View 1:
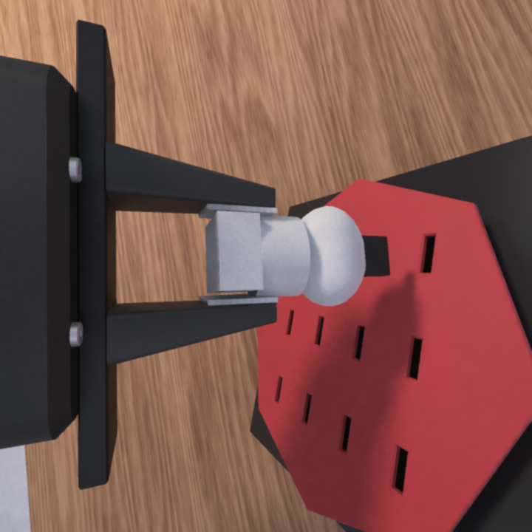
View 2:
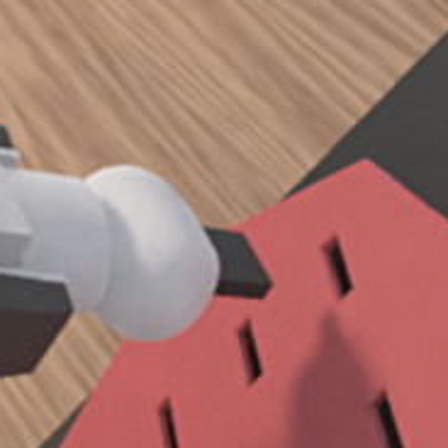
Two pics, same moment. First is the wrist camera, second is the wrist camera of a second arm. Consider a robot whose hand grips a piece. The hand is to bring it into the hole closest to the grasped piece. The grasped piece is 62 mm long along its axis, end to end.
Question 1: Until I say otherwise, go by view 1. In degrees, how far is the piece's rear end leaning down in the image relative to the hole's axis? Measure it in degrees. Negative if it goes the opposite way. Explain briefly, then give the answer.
Tip at [385, 256]
50 mm back along its center line: [250, 255]
If it were straight, that would be at [264, 217]
The difference has a component of 42.4 px down in the image
At about 3.48 px/mm, that's 42.4 / 3.48 = 12.2 mm
Its rear end leans asin(12.2 / 50) = 14° that way, so its tip points up in the image
Answer: +14

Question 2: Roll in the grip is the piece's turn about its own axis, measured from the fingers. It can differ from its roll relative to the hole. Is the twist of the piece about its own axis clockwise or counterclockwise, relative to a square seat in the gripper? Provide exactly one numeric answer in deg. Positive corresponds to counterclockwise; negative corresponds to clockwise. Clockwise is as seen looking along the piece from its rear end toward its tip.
+6

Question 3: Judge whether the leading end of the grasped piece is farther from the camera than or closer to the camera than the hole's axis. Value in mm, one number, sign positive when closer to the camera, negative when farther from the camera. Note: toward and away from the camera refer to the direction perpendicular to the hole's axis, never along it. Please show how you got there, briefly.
View 1: tip at [385, 256], hole at [426, 253]
View 2: tip at [254, 265], hole at [335, 267]
Let g be the gap along the axis, d the offset away from view 1's camera, and s the offset downward in view 1
s ≈ 5.8 mm
In view 1 it looks 11.7 mm out along the axis: 0.58 g + 0.81 d - 0.03 s = 11.7
In view 2 it looks 13.1 mm out along the axis: 0.81 g + 0.46 d - 0.36 s = 13.1
Solving: g = 17.6 mm, d = 2.1 mm
Answer: -2.1

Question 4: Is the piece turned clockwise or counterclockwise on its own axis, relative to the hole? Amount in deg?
Counterclockwise, 6°

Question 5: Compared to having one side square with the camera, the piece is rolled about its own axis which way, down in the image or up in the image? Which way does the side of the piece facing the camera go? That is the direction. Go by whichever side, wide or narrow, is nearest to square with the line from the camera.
Up

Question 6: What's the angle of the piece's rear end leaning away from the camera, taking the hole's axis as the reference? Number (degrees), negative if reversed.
+4
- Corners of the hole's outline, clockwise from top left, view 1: [423, 235], [434, 234], [429, 272], [418, 272]
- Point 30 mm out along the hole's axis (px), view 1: [371, 233]
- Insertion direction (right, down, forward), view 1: [0.85, 0.20, 0.48]
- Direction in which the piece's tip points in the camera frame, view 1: [0.93, -0.01, 0.36]
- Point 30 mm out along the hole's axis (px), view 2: [207, 208]
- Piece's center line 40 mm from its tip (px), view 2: [48, 242]
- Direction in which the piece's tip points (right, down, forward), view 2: [0.69, 0.05, 0.73]
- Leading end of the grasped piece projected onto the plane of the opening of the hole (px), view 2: [328, 298]
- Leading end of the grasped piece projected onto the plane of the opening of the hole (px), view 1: [416, 266]

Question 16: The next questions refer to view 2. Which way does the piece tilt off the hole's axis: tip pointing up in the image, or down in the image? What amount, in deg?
Up, 14°

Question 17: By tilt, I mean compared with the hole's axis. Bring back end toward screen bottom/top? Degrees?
Toward screen top, 14°
